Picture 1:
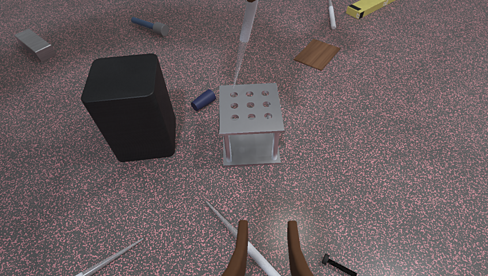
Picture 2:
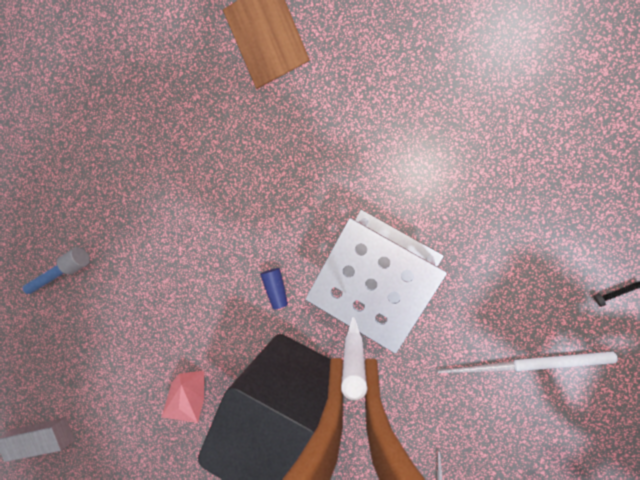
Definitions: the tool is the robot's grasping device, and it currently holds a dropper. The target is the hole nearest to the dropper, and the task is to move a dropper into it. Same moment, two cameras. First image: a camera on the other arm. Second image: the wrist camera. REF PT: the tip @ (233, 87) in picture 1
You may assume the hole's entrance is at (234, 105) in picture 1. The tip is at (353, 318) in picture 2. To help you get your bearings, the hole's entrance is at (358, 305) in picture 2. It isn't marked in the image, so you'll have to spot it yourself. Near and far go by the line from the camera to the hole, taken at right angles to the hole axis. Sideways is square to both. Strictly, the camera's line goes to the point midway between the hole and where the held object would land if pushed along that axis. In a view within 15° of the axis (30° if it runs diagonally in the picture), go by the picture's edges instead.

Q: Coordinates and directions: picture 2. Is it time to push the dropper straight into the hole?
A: No. Swing the dropper's tail end 4 degrees left and 12 degrees to the far side, pivoting on its tip. Then push it straight in.
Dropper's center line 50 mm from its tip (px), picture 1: (245, 34)
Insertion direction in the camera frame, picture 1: [0.02, 0.63, 0.78]
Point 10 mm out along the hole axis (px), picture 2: (356, 311)
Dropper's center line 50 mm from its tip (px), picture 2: (353, 342)
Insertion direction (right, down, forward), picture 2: [0.23, -0.16, 0.96]
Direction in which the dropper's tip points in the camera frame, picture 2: [0.08, 0.00, 1.00]
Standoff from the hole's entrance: 20.5 mm
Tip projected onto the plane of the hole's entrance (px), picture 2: (359, 305)
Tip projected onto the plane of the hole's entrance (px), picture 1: (234, 106)
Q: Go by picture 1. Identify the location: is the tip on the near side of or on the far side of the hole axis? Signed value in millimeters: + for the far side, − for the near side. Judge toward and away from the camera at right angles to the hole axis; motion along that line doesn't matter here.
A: -0.3
